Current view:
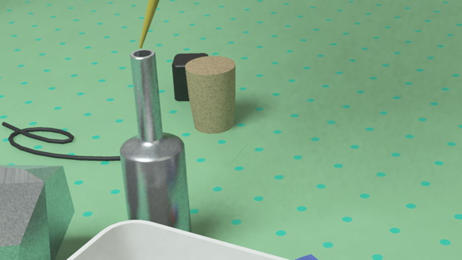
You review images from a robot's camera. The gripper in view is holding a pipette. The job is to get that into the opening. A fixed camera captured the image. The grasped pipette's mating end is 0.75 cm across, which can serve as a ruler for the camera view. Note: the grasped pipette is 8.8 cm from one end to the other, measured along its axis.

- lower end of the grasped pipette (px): (140, 47)
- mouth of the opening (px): (142, 53)
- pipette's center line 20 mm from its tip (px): (151, 9)
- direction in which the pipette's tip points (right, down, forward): [-0.30, 0.86, 0.40]
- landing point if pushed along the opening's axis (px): (140, 53)

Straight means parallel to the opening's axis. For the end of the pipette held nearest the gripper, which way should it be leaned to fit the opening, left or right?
left
